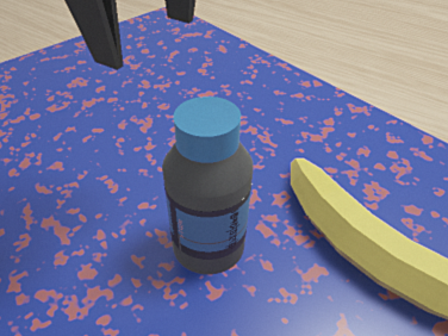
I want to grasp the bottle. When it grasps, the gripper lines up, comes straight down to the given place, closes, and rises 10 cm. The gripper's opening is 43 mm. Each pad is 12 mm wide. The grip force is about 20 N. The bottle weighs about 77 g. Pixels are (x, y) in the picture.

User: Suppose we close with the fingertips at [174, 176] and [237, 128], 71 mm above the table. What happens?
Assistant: It's held firmly, and lifts cleanly.
